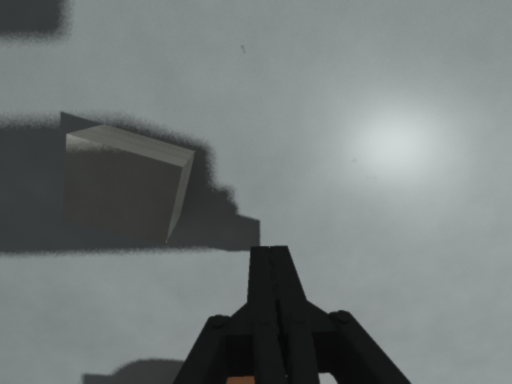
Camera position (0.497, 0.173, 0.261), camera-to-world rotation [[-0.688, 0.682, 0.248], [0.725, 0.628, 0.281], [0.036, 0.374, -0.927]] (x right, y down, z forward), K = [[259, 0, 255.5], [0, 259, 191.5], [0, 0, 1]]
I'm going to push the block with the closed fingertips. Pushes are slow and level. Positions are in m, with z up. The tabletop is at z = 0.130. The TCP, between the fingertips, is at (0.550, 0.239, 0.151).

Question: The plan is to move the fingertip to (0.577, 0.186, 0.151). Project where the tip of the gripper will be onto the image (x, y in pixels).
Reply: (154, 236)

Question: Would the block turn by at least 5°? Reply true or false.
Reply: true
